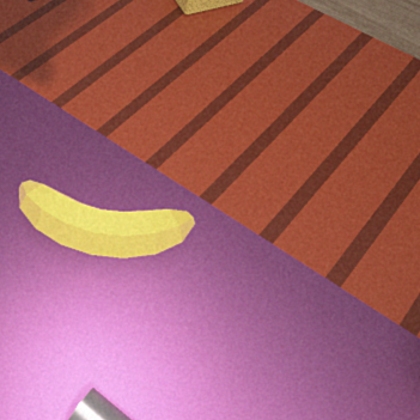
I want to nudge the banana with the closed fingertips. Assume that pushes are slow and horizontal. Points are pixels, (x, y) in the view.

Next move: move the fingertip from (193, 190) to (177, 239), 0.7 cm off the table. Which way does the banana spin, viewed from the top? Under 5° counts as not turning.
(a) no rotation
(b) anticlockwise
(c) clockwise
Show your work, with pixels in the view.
In the view, it goes mostly down.
The center of mass is at (98, 223). Projected to the push's height, it's at (98, 228).
The push's line passes right of the center of mass.
Pushing down, right of the center of mass, turns it clockwise.
Answer: c
